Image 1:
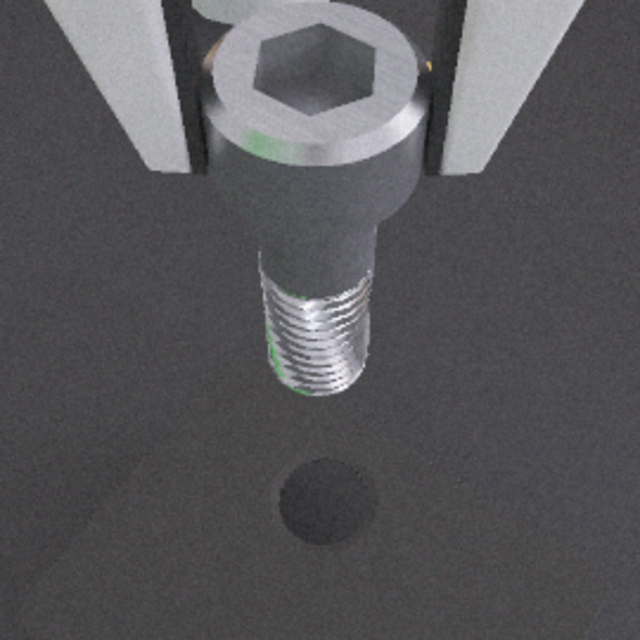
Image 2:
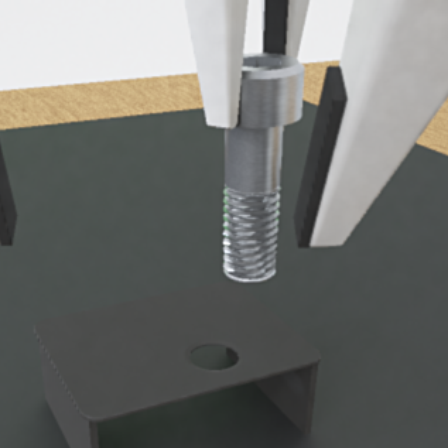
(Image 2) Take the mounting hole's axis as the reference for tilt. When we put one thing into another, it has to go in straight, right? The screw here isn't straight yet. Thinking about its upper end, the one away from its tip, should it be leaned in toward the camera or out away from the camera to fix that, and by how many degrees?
Out away from the camera, 2 degrees.
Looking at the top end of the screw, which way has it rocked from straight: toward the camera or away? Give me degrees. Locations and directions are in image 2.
Toward the camera, 2°
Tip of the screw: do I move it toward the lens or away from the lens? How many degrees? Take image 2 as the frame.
Toward the lens, 2°
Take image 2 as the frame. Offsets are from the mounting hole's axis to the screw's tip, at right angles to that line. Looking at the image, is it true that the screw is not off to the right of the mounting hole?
No
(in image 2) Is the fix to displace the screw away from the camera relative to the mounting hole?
Yes
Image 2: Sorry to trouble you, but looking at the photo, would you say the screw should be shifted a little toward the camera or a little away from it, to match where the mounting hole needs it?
away
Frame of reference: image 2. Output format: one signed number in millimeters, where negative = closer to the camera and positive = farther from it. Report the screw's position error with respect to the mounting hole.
-7
